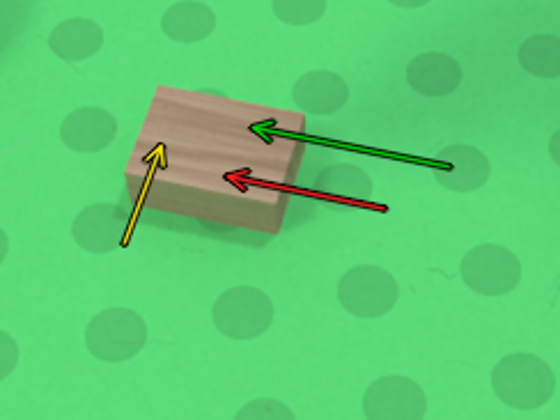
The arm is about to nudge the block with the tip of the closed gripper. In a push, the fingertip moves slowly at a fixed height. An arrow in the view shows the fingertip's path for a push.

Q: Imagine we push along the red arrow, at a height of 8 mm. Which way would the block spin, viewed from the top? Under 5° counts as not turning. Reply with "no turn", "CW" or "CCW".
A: CW
